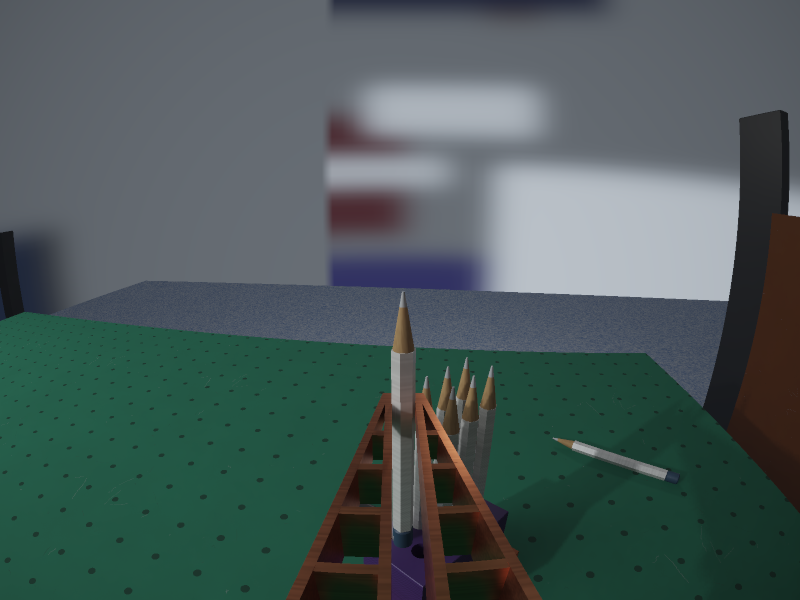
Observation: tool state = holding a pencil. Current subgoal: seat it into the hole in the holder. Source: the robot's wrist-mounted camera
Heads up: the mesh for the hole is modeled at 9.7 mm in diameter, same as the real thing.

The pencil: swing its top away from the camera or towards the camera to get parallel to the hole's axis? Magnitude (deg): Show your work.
If it were straight, the pencil would be seen about 41° from end-on
It's seen about 41° from end-on
Its top leans 41 - 41 = 0°
Answer: 0°
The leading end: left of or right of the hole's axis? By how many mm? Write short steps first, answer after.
Leading end at (403, 542), hole at (421, 550)
Gap along the axis ≈ 10.1 mm
Pushed straight in, it lands at (402, 555)
Its miss has a component of 18.6 px left
Scale that way ≈ 2.16 px/mm
Offset = 18.6 / 2.16 = 8.6 mm
Answer: Left, 8.6 mm
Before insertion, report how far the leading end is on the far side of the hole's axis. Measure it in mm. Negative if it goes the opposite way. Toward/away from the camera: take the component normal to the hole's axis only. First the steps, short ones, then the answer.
Leading end at (403, 542), hole at (421, 550)
Gap along the axis ≈ 10.1 mm
Pushed straight in, it lands at (402, 555)
Its miss has a component of 5.7 px towards the camera
Scale that way ≈ 1.56 px/mm
Offset = 5.7 / 1.56 = 3.7 mm
Answer: -3.7
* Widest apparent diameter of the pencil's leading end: 15 px
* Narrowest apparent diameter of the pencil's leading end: 10 px
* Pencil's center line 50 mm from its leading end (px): (403, 457)
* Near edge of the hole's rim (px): (421, 558)
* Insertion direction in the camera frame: [0.00, 0.97, 0.24]
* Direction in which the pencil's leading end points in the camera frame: [0.01, 0.97, 0.25]
